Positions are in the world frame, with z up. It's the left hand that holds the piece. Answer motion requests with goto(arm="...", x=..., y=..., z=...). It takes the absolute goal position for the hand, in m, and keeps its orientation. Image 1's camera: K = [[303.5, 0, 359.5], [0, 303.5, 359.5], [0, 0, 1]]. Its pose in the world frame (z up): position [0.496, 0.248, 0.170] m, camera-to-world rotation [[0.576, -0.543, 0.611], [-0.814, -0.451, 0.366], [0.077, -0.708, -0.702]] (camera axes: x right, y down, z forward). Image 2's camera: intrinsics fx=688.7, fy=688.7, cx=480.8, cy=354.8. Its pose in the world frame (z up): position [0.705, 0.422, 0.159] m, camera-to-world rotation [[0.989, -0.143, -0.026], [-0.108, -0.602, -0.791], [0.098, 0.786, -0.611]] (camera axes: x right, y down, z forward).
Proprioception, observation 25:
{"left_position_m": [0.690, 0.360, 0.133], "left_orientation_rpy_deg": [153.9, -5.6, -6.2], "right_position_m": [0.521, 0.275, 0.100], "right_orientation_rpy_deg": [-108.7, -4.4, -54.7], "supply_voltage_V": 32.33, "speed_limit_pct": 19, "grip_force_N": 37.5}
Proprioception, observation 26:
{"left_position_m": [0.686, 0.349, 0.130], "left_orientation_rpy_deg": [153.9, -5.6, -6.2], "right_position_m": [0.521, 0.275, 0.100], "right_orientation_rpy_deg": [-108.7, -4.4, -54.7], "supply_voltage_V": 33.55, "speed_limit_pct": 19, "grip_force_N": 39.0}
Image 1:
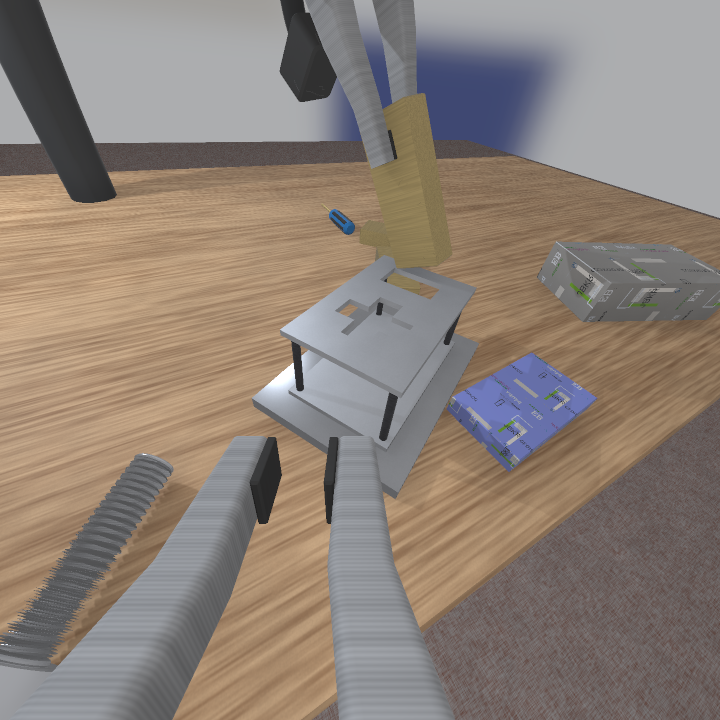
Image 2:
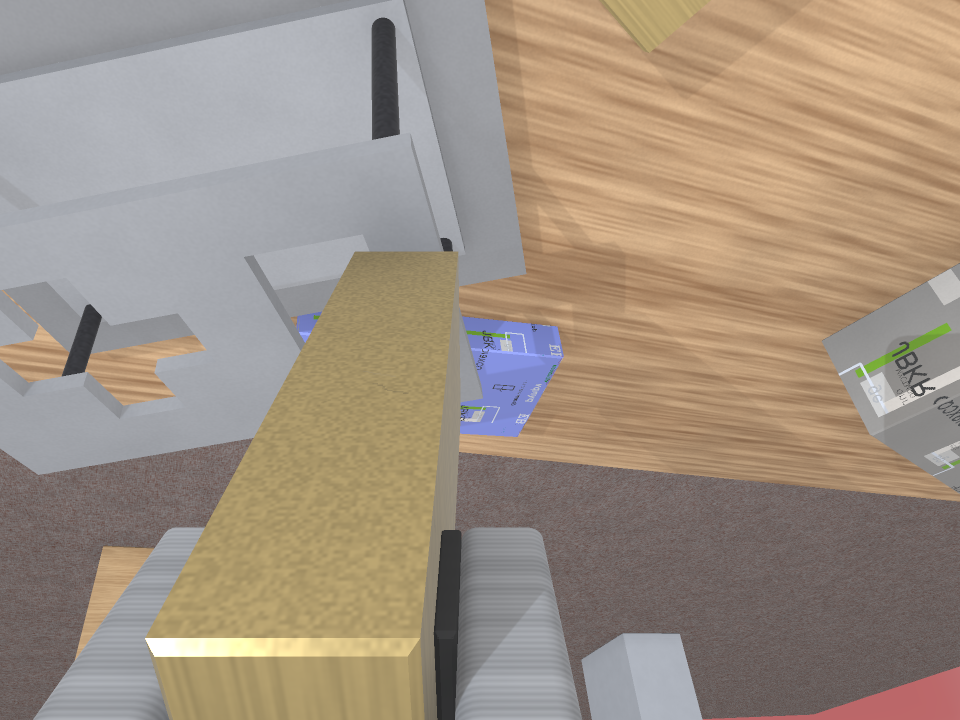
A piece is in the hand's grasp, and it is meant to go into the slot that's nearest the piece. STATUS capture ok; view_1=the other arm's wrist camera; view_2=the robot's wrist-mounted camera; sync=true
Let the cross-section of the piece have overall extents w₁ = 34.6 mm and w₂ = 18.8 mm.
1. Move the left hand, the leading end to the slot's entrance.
goto(arm="left", x=0.671, y=0.349, z=0.121)
